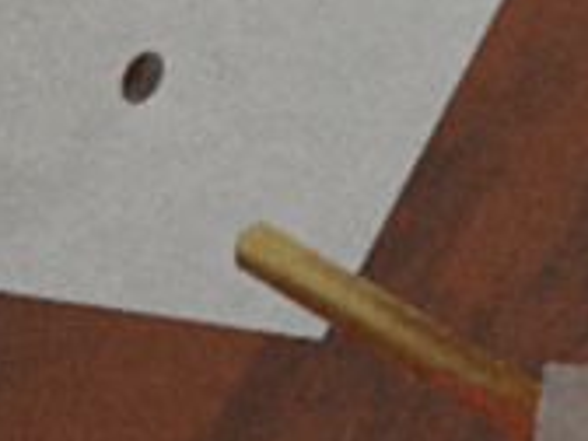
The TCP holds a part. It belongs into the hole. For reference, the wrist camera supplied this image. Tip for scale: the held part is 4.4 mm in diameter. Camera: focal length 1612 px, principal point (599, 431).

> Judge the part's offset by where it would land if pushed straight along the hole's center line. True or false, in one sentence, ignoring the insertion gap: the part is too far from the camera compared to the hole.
True, it is too far from the camera.
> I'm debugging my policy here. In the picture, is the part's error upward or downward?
Downward
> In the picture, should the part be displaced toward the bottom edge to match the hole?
No
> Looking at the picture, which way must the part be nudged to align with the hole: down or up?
Up
